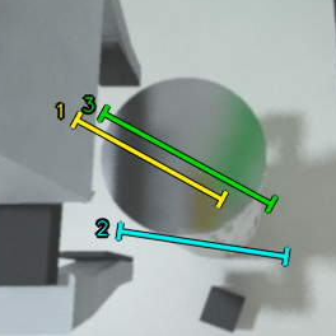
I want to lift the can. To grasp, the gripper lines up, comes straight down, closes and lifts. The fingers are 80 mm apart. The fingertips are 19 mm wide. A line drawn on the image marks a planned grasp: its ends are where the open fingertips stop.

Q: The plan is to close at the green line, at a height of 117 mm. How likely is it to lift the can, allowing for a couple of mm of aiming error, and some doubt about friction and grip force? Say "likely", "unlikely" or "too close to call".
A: likely
